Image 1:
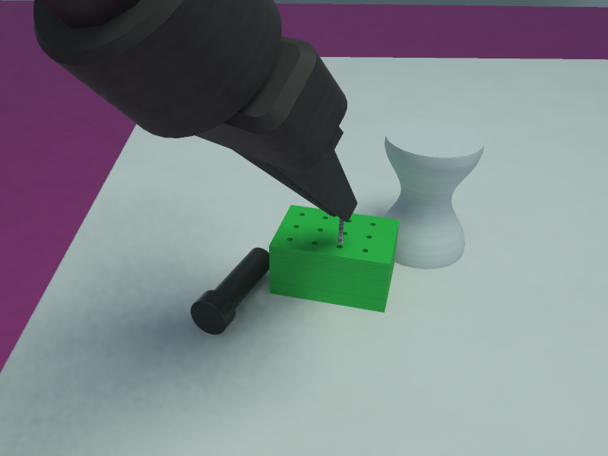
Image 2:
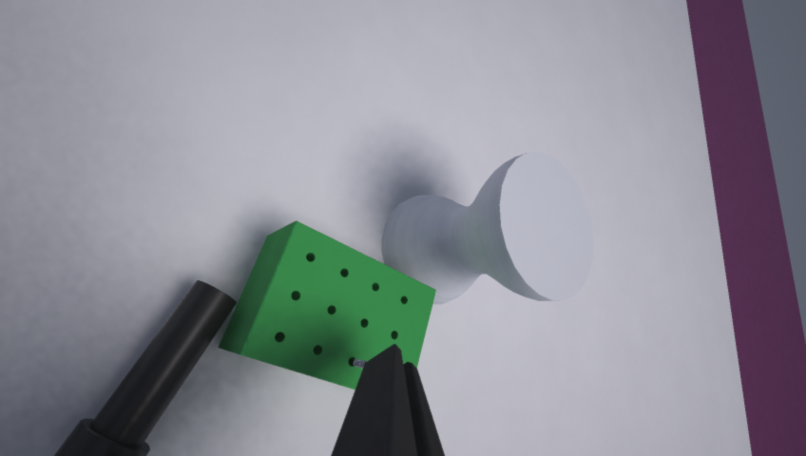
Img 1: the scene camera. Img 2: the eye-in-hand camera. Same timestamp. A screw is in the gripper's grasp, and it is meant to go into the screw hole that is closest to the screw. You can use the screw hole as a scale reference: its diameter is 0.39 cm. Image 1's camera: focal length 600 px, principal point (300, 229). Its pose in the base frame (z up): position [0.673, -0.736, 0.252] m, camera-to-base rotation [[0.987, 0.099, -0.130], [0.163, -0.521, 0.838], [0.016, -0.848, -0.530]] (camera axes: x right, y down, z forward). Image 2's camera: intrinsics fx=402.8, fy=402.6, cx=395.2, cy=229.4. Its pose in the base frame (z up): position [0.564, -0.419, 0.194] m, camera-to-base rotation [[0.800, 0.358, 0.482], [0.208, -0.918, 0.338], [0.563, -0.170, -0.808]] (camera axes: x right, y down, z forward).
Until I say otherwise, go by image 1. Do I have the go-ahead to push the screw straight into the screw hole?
Yes. It's lined up and straight, so slide it straight in.
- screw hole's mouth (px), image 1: (339, 246)
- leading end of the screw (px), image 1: (340, 242)
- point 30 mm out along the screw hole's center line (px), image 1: (342, 205)
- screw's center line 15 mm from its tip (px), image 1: (341, 222)
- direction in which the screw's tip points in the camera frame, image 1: [-0.02, 0.85, 0.53]
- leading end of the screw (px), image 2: (356, 362)
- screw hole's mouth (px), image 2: (352, 361)
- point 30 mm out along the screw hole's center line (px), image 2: (393, 369)
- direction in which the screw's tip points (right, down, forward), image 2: [-0.56, 0.17, 0.81]
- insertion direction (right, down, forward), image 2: [-0.56, 0.17, 0.81]
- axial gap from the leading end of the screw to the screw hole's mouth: 2.9 mm
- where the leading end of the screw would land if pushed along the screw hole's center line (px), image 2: (352, 362)
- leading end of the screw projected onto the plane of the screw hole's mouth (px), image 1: (340, 246)
